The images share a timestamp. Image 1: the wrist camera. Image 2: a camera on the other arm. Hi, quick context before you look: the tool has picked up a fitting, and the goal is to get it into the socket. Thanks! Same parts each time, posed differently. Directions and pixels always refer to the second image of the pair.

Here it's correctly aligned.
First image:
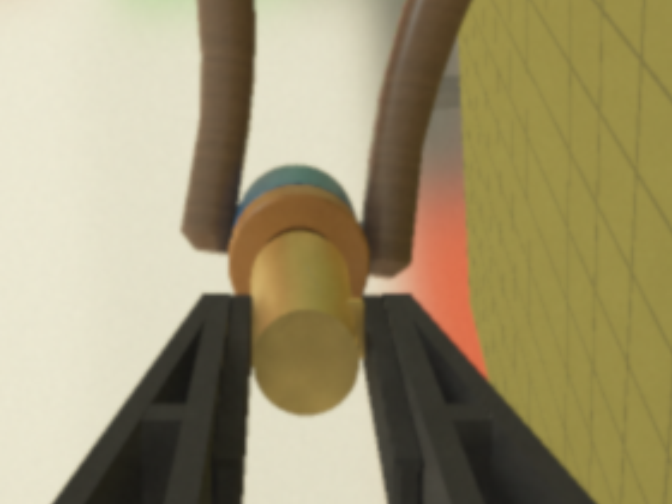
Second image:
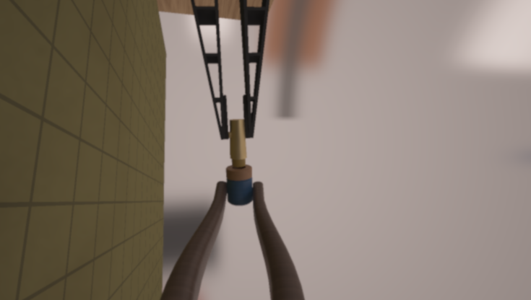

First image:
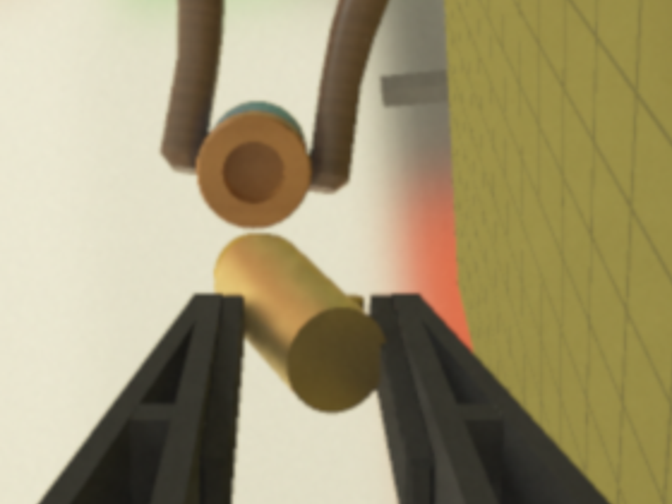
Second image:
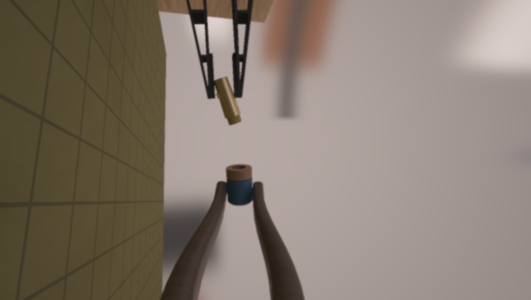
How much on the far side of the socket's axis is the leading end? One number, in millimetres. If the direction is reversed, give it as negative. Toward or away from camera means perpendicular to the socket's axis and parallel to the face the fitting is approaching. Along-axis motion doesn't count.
7
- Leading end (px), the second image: (235, 123)

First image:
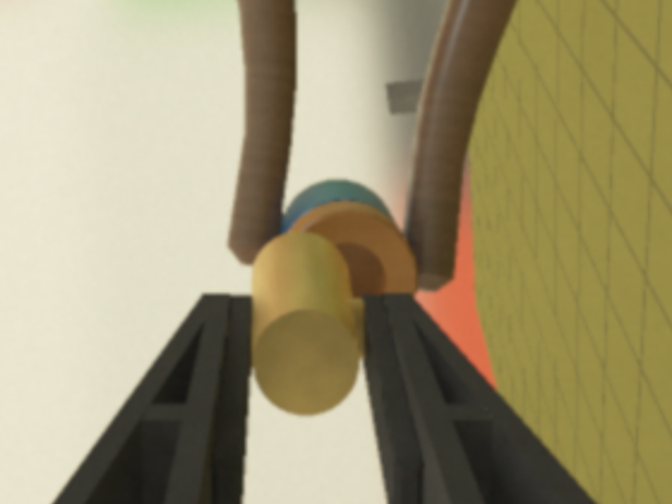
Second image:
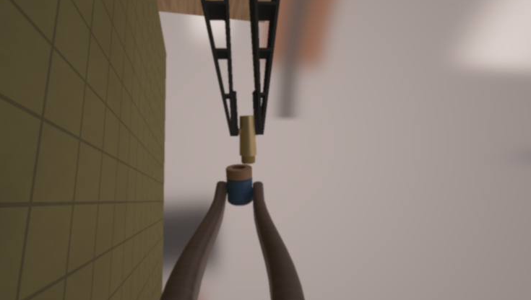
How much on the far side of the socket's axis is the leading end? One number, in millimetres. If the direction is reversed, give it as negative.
-2
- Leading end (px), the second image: (248, 162)
